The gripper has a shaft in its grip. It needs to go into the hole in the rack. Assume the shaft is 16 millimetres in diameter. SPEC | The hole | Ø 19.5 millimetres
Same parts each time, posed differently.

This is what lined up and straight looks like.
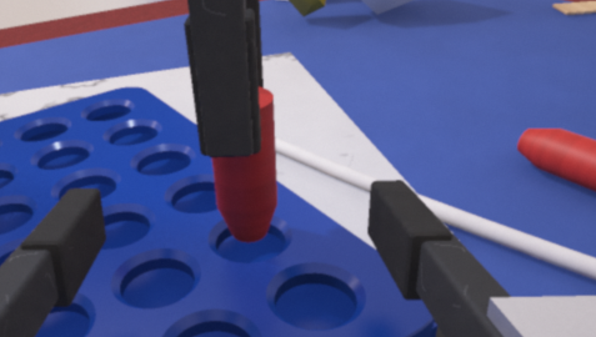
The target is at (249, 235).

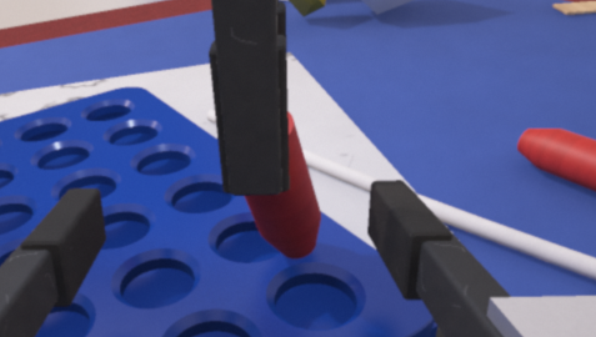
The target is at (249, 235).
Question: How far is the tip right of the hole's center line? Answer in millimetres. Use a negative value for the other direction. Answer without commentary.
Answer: 13

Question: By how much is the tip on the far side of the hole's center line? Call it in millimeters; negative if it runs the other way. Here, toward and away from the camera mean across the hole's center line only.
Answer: -7

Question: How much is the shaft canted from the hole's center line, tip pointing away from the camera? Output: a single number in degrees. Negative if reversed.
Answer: 11
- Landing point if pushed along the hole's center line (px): (298, 249)
